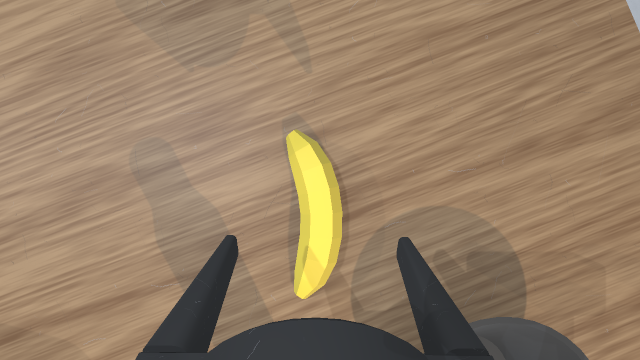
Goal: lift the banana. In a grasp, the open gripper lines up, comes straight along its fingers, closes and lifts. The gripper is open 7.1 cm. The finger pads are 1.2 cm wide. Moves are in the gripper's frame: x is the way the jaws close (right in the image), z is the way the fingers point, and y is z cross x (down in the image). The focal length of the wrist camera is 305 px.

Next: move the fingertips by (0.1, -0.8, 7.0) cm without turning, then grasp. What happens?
The fingers miss it, and close on air.

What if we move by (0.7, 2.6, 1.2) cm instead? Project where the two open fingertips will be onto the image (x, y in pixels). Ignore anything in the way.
(262, 268) and (398, 269)

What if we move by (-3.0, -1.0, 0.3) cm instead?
(168, 222) and (331, 224)

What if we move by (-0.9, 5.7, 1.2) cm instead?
(237, 309) and (362, 311)

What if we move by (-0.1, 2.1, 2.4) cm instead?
(251, 246) and (380, 247)
